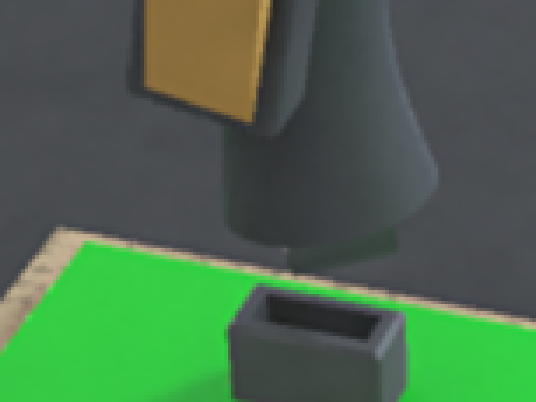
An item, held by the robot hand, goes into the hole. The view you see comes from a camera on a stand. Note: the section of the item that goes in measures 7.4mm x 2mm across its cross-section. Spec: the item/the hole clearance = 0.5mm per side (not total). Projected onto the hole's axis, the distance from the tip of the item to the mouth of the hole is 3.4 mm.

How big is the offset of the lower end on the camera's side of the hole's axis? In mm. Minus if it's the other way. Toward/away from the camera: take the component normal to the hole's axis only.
-2.0

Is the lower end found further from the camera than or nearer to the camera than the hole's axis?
Further

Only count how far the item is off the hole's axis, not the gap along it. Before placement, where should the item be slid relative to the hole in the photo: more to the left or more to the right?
It should be slid more to the left.

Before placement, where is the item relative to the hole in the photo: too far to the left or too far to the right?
It's too far to the right.

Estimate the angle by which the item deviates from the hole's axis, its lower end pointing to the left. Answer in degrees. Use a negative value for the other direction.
-7

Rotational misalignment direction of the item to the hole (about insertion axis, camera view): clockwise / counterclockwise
counterclockwise

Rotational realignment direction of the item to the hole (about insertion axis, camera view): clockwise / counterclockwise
clockwise

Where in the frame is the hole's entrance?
(316, 317)

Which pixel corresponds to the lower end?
(343, 258)

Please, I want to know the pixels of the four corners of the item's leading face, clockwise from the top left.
(287, 262), (394, 237), (400, 253), (291, 279)

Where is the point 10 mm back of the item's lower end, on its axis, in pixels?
(319, 136)

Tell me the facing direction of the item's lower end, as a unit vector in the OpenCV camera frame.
[0.06, 0.80, 0.60]

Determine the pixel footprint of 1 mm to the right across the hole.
15.0

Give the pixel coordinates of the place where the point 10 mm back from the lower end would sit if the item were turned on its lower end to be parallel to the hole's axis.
(337, 136)

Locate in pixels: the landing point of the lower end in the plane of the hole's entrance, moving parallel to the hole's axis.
(345, 297)

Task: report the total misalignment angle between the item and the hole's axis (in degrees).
7
